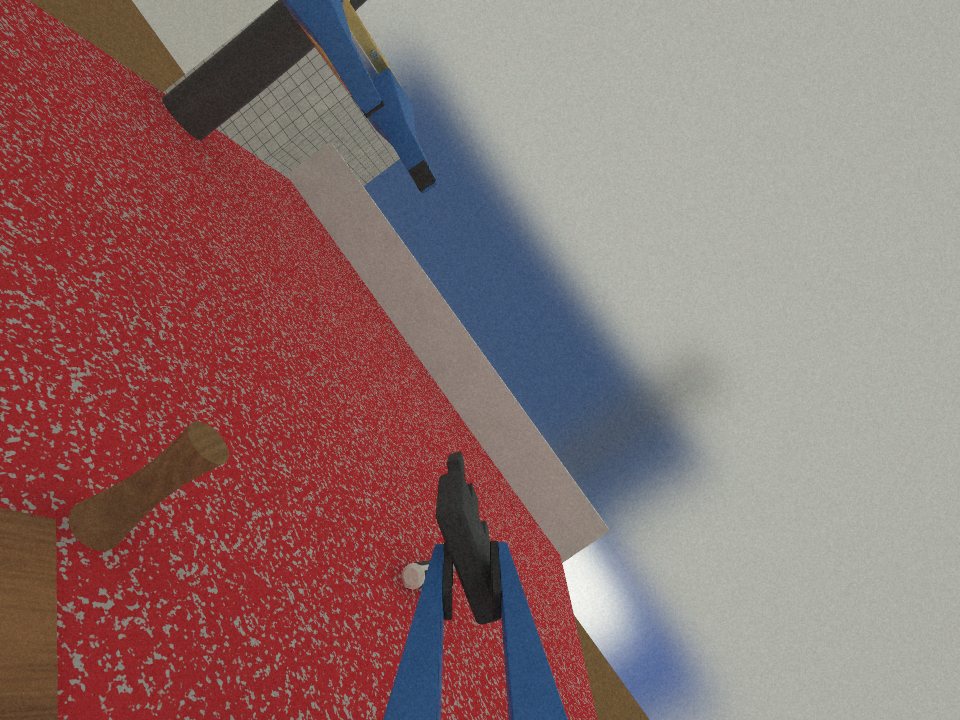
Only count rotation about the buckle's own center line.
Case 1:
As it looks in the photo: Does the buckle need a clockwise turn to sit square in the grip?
yes

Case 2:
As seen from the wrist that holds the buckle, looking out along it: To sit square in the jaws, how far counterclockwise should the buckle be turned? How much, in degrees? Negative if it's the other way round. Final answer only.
-17
